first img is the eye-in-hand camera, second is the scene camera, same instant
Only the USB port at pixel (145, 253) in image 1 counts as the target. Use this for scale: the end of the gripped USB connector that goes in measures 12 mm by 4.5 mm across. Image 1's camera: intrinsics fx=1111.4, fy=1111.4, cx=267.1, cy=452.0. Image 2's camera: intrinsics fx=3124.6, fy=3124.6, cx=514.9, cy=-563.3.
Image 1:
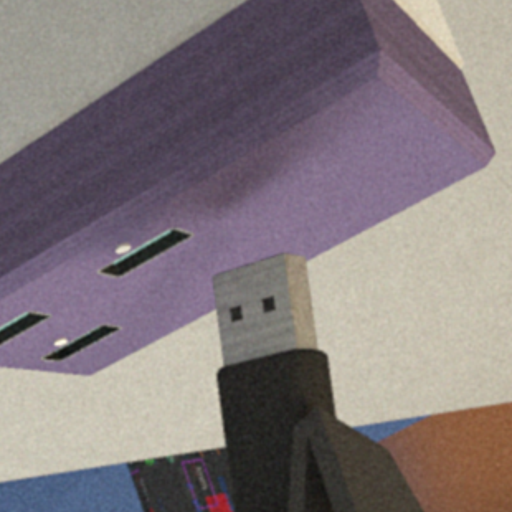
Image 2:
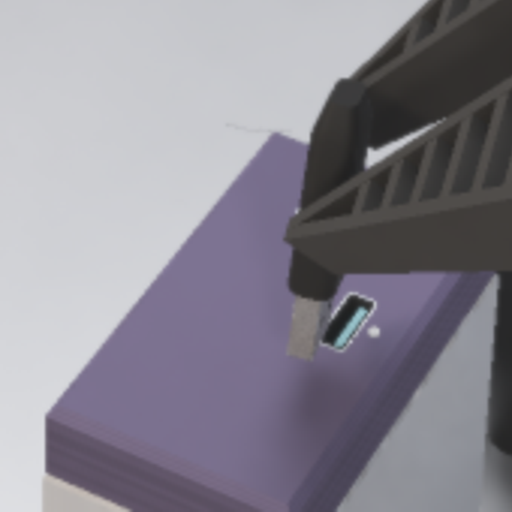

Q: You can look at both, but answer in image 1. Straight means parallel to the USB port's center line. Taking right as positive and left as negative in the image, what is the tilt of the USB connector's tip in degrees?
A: 12°
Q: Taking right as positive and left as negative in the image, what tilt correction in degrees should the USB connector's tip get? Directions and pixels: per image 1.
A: -12°
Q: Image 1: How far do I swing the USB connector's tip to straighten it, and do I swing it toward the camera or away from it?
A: 6°, away from the camera
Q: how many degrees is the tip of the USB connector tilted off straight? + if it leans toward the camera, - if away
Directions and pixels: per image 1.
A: +6°
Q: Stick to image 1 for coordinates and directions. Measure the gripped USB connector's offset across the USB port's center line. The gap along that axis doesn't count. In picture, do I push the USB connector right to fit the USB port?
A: No
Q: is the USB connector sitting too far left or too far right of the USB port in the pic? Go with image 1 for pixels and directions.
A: too far right
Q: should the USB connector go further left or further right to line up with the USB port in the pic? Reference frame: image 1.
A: further left
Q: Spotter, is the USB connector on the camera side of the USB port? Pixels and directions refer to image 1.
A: Yes
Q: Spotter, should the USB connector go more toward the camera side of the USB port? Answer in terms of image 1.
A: No
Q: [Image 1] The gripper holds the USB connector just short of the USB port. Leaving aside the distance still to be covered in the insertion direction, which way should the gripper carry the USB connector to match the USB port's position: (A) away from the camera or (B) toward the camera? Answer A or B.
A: A
